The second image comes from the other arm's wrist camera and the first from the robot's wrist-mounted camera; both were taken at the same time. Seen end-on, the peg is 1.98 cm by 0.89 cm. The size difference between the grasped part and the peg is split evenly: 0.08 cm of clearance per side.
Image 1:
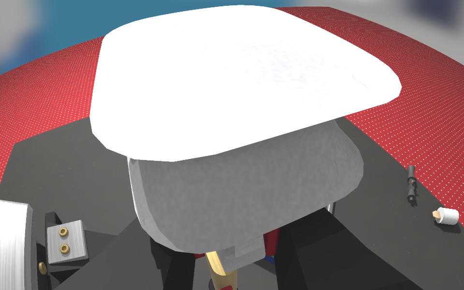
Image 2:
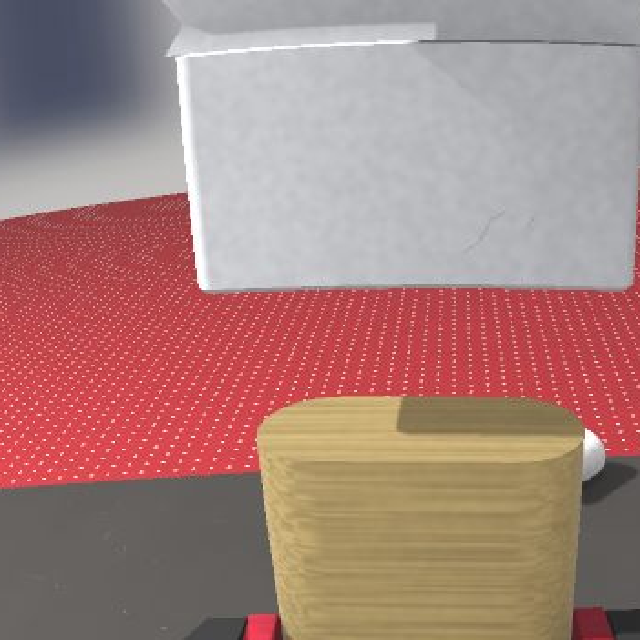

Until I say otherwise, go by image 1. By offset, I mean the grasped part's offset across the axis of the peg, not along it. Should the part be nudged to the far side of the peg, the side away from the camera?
No
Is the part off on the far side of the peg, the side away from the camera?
Yes
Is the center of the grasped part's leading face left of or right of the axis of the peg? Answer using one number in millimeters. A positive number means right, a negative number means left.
4.8
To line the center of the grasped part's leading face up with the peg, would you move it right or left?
Left
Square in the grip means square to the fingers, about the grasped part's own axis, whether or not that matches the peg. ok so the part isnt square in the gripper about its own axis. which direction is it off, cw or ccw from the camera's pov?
ccw
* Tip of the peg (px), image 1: [218, 250]
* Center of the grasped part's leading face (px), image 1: [231, 233]
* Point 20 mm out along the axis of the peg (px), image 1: [214, 222]
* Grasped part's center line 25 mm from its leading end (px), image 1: [229, 187]
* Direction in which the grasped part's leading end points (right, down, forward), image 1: [0.02, 0.73, 0.68]
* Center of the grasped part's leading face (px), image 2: [419, 256]
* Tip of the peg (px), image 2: [419, 427]
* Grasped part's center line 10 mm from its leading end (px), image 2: [415, 93]
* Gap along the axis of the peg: 9.1 mm
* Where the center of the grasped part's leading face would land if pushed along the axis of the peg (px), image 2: [422, 393]
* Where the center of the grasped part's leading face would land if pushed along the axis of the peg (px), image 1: [231, 245]
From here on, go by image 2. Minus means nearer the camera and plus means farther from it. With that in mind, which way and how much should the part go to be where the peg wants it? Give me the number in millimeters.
-5.0 mm
